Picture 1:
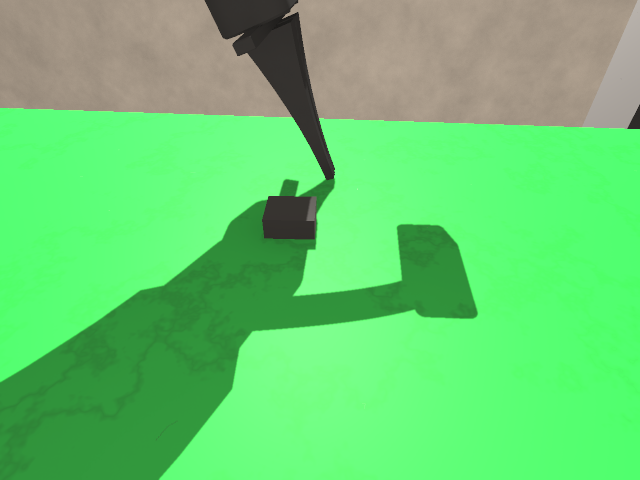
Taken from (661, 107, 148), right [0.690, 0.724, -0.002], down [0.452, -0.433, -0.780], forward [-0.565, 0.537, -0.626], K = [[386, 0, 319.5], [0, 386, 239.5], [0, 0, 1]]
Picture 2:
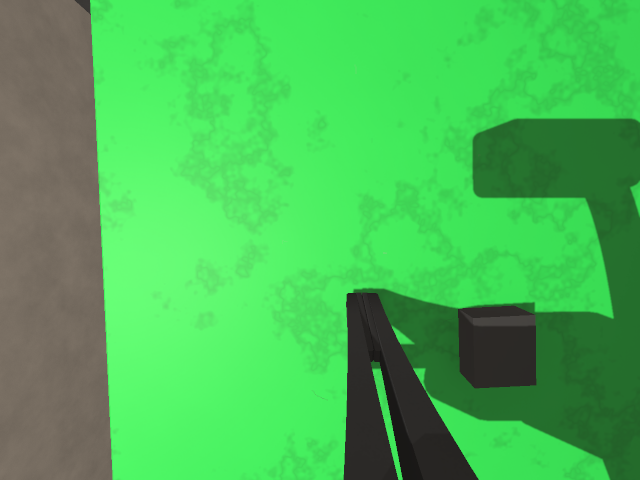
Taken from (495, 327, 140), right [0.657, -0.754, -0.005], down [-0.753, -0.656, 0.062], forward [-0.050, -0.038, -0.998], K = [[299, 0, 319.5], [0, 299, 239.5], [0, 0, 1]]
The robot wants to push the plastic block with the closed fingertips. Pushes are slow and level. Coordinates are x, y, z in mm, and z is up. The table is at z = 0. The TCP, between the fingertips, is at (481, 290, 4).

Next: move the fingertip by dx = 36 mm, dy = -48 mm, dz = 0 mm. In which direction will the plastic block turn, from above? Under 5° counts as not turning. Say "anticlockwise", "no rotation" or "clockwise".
clockwise

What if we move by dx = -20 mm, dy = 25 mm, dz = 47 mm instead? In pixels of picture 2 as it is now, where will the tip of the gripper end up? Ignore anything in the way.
(278, 332)

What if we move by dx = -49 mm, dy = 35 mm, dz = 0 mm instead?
(235, 327)

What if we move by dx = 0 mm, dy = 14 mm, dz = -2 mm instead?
(338, 277)
